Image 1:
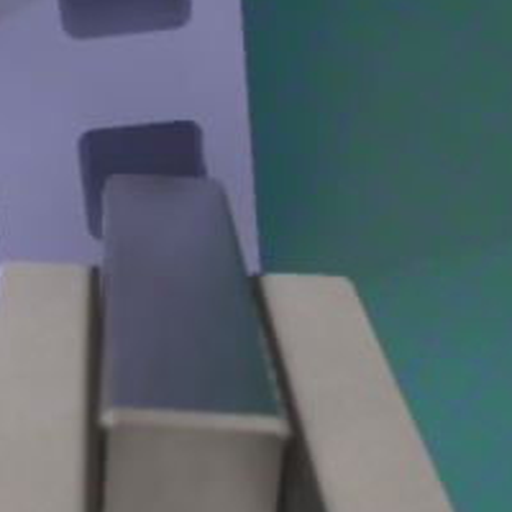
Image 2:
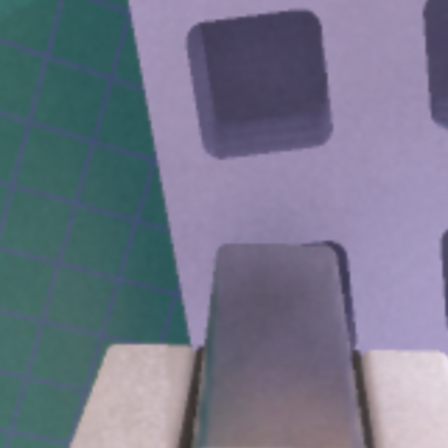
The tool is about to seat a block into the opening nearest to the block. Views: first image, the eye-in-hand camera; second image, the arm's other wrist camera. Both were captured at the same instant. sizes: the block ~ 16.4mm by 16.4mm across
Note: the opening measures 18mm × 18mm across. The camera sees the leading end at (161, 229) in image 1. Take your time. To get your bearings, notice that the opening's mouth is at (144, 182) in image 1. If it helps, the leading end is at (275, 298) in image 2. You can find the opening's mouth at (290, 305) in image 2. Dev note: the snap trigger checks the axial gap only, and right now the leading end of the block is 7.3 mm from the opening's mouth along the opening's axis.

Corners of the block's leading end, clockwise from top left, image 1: (111, 176), (219, 182), (211, 280), (106, 274)
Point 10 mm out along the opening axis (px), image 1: (147, 213)
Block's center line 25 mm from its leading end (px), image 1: (171, 318)
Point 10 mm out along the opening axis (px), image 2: (291, 330)
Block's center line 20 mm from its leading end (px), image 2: (275, 360)
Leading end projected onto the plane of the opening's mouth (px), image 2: (275, 281)
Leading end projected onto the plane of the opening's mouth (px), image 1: (159, 205)
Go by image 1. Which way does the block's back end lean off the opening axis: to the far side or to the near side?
Near side
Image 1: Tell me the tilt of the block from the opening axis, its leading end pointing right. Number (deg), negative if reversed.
0
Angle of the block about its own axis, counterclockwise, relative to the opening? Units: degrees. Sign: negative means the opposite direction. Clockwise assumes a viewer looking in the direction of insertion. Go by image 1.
-9
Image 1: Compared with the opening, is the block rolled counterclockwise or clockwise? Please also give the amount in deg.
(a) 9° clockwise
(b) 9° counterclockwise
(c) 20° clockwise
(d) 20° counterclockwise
a
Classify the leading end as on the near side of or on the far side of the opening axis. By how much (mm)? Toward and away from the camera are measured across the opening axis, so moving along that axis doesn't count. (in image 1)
4 mm to the far side
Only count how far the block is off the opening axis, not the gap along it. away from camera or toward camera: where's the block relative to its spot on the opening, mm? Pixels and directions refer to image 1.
away from camera, 4 mm
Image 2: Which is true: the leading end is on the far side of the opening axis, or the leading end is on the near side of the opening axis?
Near side
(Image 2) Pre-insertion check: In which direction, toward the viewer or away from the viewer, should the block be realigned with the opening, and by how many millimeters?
Away from the viewer, 4 mm
